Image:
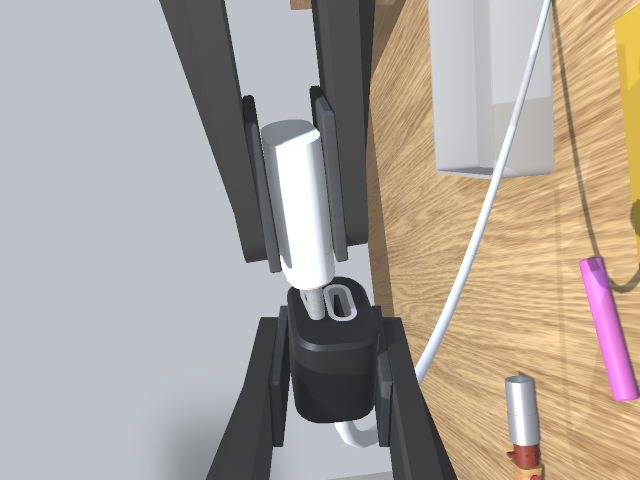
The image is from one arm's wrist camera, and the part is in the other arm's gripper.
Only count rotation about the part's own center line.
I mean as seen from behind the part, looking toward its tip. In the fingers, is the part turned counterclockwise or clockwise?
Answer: Counterclockwise
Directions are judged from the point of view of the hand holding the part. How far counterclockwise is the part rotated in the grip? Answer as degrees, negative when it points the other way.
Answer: 8
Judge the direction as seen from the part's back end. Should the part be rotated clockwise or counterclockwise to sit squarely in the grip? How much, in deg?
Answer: Clockwise, 8°
